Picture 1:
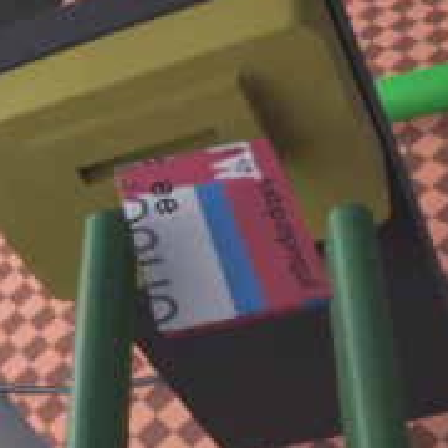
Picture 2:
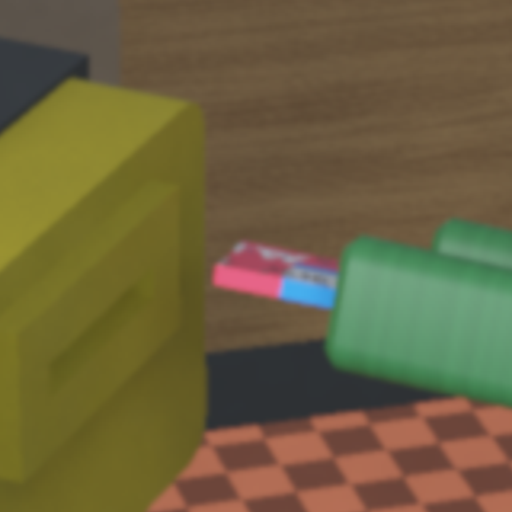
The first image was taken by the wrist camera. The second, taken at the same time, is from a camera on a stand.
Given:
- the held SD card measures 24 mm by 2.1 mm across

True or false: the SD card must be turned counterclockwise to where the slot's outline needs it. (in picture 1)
True
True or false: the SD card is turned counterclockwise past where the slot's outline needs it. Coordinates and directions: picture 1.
False
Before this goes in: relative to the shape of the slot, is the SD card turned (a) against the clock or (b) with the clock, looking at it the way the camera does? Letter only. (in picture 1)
b
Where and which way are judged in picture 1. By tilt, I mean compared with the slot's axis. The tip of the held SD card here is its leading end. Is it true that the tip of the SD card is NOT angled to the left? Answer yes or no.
no
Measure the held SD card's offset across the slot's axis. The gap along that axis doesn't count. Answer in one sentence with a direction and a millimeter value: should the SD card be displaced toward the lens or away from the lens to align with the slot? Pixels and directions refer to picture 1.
It should be displaced 10 mm away from the lens.
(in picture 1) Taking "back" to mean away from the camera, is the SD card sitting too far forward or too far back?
too far forward
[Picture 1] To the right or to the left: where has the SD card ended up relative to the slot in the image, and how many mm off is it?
To the right, 7 mm
